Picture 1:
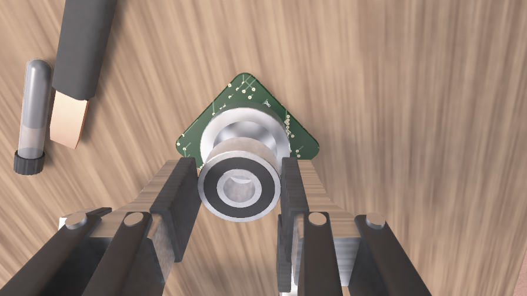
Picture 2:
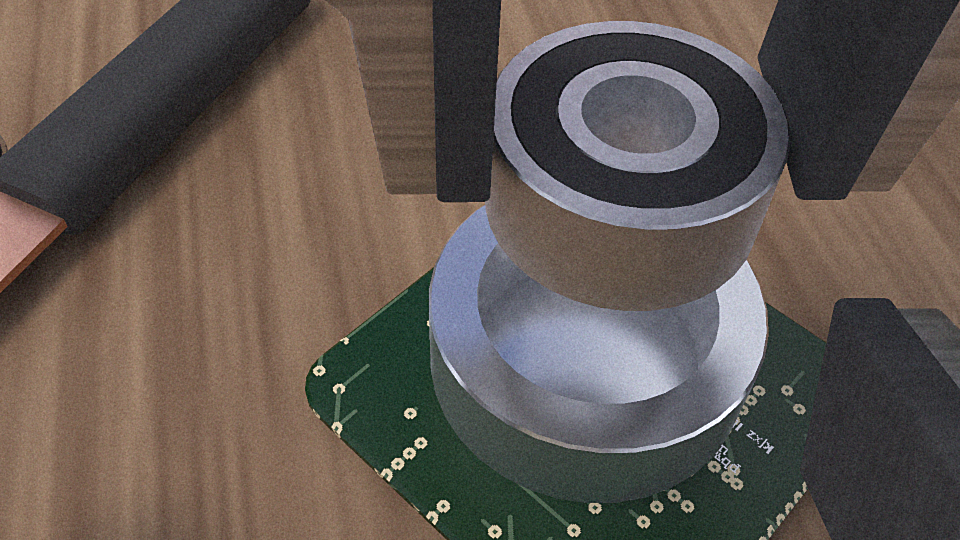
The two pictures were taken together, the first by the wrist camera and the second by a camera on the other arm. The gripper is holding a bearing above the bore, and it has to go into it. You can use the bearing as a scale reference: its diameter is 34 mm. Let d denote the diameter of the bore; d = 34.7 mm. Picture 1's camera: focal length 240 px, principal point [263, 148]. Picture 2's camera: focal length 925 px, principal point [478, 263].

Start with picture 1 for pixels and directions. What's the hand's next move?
It's lined up and straight, so guide it straight in.
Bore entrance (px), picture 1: [245, 152]
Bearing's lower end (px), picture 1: [242, 171]
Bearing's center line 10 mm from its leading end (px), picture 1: [240, 183]
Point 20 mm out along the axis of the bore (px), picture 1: [242, 169]
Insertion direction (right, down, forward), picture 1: [0.00, -0.40, 0.92]
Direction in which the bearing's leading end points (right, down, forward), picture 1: [0.00, -0.40, 0.92]
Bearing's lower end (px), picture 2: [620, 200]
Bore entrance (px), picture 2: [597, 297]
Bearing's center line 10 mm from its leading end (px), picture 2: [632, 143]
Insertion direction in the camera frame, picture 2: [-0.02, 0.62, 0.78]
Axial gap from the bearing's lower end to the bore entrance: 0.0211 m
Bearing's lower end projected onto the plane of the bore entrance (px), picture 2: [599, 299]
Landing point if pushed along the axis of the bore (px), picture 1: [245, 152]

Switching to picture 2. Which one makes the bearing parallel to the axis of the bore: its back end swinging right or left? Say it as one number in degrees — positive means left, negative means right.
0
